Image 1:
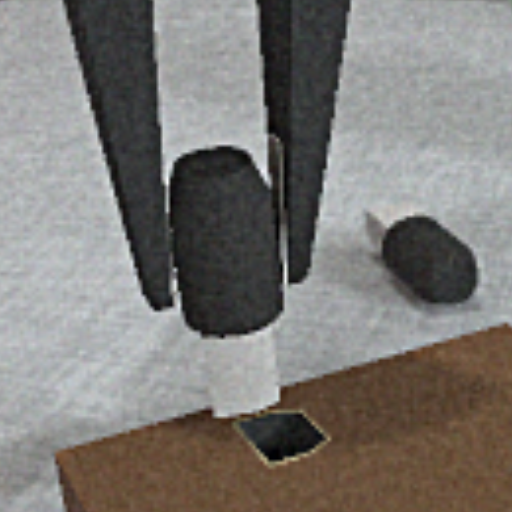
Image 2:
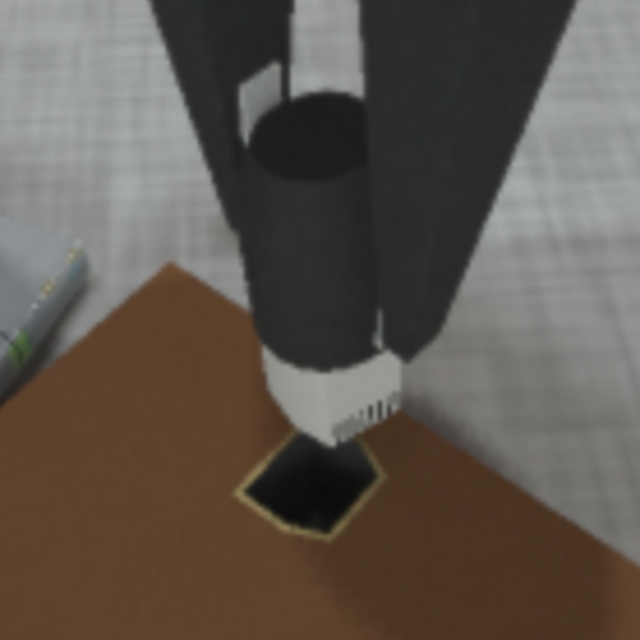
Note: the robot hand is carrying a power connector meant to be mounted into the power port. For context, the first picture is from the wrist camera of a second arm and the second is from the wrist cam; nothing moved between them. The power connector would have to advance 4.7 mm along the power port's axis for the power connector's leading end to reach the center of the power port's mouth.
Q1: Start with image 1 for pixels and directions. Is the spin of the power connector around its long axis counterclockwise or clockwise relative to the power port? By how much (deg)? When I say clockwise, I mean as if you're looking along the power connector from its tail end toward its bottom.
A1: 20° clockwise
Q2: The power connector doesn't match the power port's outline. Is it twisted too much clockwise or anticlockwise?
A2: clockwise
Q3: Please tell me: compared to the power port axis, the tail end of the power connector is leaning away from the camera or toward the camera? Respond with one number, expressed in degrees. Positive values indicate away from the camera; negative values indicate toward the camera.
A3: -4
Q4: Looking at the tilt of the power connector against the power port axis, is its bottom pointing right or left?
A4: right
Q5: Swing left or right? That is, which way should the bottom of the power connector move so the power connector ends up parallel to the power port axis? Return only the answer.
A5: left
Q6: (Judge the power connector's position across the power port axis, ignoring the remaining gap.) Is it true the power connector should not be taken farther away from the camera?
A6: Yes
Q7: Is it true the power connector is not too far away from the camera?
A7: No
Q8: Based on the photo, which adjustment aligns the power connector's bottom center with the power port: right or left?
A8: right
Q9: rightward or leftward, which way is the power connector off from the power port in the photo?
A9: leftward
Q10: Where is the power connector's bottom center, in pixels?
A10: (245, 390)
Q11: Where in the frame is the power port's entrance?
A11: (283, 434)
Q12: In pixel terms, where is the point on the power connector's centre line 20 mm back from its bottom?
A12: (229, 285)
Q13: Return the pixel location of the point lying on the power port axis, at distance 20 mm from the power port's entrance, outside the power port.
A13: (277, 323)
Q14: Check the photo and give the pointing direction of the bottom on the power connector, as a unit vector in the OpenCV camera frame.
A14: [0.12, 0.81, 0.57]
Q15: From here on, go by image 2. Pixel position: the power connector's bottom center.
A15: (342, 396)
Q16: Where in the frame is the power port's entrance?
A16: (316, 478)
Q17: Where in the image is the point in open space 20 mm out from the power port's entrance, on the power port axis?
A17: (320, 377)
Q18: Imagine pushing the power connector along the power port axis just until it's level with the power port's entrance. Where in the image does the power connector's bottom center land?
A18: (340, 418)
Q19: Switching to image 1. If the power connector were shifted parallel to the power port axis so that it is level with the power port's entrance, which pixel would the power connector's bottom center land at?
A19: (247, 415)
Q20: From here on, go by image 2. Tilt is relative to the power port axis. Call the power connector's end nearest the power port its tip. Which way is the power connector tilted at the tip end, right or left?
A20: Right
